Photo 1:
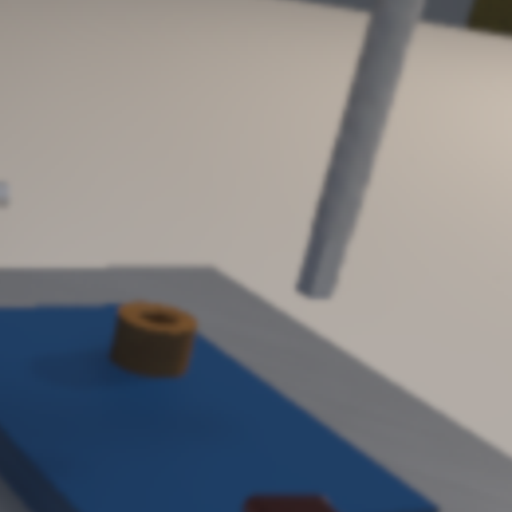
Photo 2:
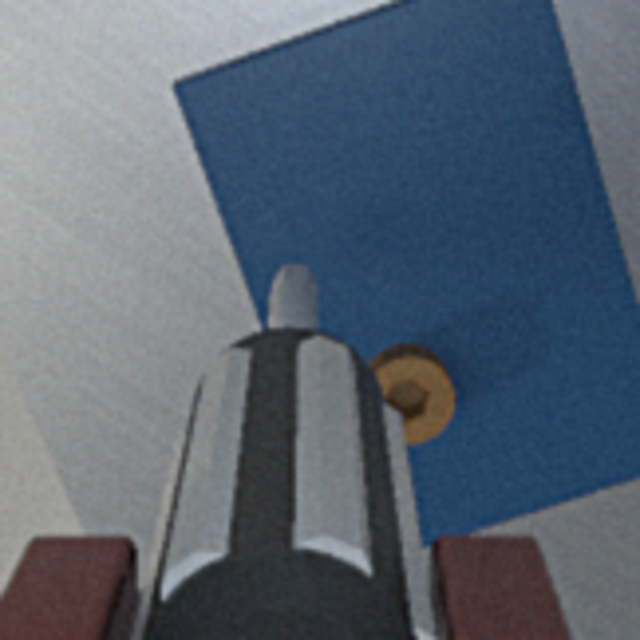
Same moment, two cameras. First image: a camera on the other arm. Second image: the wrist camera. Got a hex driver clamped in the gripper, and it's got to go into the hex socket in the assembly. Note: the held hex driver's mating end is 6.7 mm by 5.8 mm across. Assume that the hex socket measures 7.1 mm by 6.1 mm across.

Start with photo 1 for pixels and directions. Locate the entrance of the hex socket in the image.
(158, 316)

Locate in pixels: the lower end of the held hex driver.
(314, 293)

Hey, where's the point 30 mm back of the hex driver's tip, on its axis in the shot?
(368, 106)

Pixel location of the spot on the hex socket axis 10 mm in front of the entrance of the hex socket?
(169, 263)

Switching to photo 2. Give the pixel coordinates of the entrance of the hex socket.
(409, 401)

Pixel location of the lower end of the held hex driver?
(295, 284)

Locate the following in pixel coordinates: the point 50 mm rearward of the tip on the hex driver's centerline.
(291, 379)

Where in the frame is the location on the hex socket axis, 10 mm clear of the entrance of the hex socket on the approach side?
(413, 420)

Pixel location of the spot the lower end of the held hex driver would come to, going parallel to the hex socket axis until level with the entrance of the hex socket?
(295, 261)

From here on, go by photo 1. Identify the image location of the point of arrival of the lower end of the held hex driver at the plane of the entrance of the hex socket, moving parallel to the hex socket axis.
(291, 376)

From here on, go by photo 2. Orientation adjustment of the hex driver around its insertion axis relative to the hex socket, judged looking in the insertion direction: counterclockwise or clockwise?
counterclockwise

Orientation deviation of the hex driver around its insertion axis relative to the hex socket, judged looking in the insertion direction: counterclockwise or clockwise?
clockwise

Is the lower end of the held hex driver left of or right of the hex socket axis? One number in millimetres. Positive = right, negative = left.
-15.3

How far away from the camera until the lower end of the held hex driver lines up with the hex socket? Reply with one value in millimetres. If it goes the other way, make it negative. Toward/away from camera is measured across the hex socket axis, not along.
24.9

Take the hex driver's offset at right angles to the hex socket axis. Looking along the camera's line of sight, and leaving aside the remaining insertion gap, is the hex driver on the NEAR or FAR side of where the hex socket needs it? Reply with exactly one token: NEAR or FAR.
NEAR

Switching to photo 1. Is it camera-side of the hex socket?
Yes.

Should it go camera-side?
No.

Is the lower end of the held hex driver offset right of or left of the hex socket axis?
right

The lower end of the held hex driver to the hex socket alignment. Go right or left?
left
